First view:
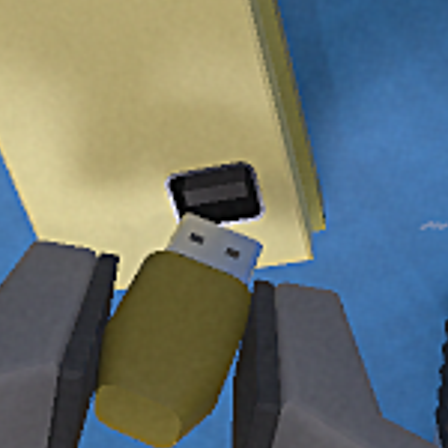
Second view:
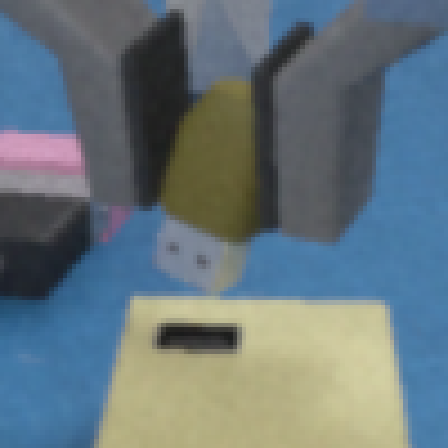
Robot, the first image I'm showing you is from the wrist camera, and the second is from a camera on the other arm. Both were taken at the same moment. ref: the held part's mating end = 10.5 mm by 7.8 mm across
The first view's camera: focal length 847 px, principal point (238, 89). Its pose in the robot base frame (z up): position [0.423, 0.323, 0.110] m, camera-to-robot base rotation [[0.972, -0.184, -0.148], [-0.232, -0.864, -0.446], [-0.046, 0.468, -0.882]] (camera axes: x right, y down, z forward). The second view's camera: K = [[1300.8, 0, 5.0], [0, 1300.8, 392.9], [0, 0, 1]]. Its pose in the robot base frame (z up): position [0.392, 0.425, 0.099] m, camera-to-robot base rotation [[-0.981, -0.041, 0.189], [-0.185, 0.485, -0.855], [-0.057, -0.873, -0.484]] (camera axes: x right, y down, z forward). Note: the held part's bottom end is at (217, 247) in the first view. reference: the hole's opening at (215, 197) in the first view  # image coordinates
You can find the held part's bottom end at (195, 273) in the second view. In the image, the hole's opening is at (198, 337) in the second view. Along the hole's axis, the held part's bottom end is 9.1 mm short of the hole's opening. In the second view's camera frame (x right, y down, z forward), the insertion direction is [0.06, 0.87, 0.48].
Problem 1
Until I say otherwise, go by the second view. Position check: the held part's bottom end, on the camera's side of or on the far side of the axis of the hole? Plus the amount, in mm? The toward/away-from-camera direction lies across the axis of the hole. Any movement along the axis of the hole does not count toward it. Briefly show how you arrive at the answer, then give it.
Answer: The second view: tip at (195, 273), hole at (198, 337)
The first view: tip at (217, 247), hole at (215, 197)
Let g be the gap along the axis, d the offset away from the second view's camera, and s the offset to the right in the second view
s ≈ -0.5 mm
In the second view it looks 8.8 mm out along the axis: 0.89 g + 0.45 d = 8.8
In the first view it looks 6.2 mm out along the axis: 0.58 g + 0.75 d + 0.32 s = 6.2
Solving: g = 9.2 mm, d = 1.4 mm
Final answer: 1.4 mm to the far side
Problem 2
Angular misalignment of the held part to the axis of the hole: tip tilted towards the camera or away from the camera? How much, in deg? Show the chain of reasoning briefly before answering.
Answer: If it were straight, the held part would be seen about 66° from end-on
It's seen about 66° from end-on
Its tail end leans 66 - 66 = 0°
Final answer: 0°
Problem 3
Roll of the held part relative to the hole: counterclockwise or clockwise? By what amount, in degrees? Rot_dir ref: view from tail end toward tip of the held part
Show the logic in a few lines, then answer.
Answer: Across its tip, its midline runs from (163, 257) to (227, 289)
Matched to the hole, that would run from (158, 263) to (232, 282)
So it's rolled about 28° clockwise
Final answer: 28° clockwise
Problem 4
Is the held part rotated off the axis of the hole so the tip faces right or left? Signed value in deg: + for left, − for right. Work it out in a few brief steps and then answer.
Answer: Tip at (195, 273)
20 mm back along its center line: (236, 136)
If it were straight, that would be at (197, 131)
The difference has a component of 39.6 px right
At about 7.84 px/mm, that's 39.6 / 7.84 = 5.1 mm
Its tail end leans asin(5.1 / 20) = 15° that way, so its tip points left
Final answer: 15
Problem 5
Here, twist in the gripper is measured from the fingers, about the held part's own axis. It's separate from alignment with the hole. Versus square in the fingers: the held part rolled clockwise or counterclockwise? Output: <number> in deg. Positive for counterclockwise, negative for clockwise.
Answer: -3
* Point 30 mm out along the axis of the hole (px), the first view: (194, 367)
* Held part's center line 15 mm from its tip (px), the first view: (175, 336)
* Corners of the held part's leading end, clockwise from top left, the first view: (184, 209), (264, 241), (249, 284), (173, 253)
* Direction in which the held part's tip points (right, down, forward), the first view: [0.29, -0.50, 0.82]
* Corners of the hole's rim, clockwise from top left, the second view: (160, 322), (240, 325), (238, 352), (155, 349)
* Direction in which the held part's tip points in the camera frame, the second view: [-0.19, 0.83, 0.52]
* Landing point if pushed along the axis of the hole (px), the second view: (194, 332)
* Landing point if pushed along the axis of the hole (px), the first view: (222, 204)
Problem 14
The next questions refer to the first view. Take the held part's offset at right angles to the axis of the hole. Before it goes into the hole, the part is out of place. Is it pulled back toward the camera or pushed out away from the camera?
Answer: Pushed out
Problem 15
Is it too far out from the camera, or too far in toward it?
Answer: Too far out from the camera, 1.1 mm.
